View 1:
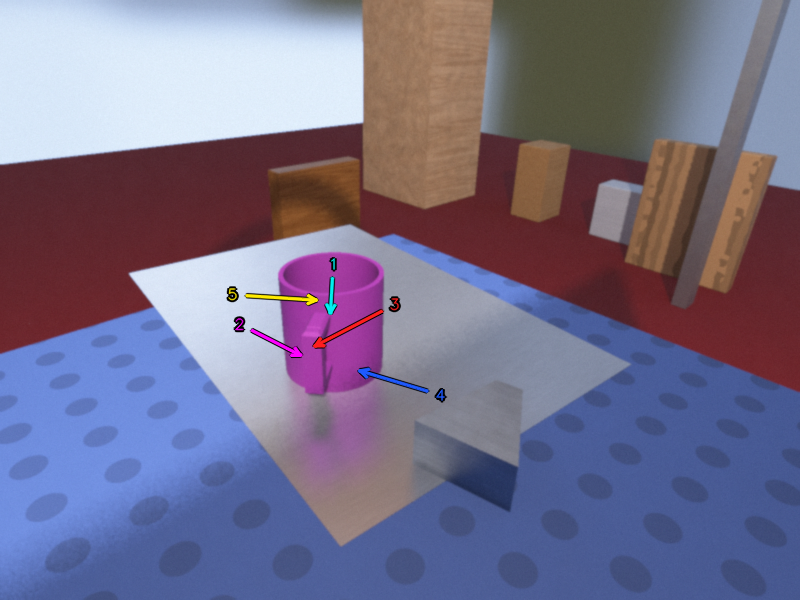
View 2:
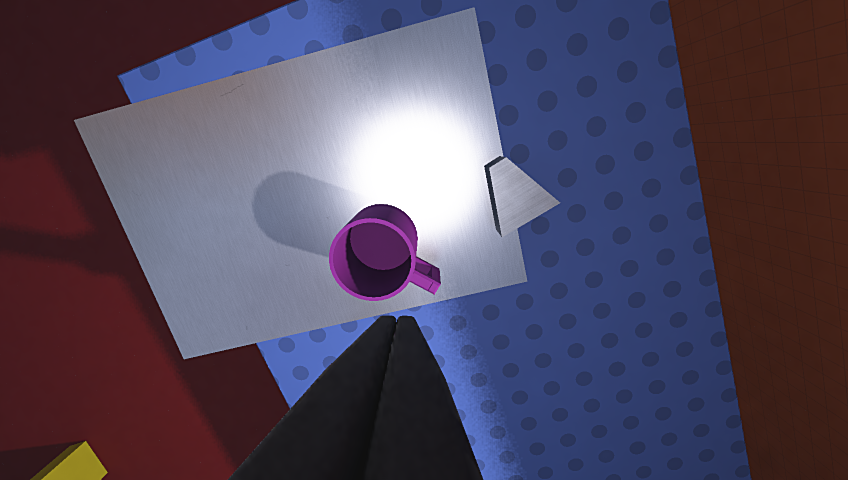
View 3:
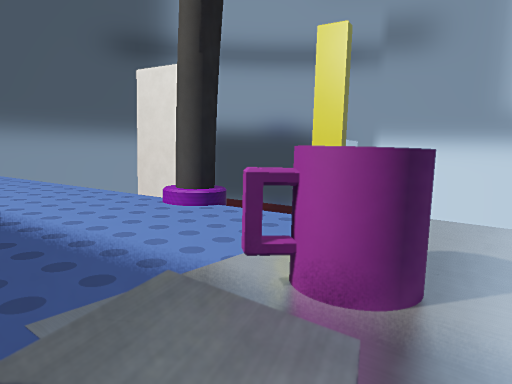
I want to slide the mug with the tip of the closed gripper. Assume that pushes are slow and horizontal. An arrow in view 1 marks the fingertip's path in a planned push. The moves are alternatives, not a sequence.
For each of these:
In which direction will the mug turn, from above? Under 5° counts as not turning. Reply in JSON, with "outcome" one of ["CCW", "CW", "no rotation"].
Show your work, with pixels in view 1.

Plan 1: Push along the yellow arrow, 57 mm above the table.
Center of mass: [331, 330]
Path: [246, 295] to [316, 300]
Looking along the push, its line passes 1 mm right of the center of mass.
That leaves almost no lever to turn it.
Answer: {"outcome": "no rotation"}

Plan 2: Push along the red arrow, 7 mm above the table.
Center of mass: [331, 330]
Path: [381, 311] to [315, 345]
Looking along the push, its line passes 25 mm right of the center of mass.
Pushing on the right turns it counterclockwise.
Answer: {"outcome": "CCW"}

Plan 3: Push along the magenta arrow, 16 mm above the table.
Center of mass: [331, 330]
Path: [252, 330] to [300, 355]
Looking along the push, its line passes 20 mm right of the center of mass.
Pushing on the right turns it counterclockwise.
Answer: {"outcome": "CCW"}
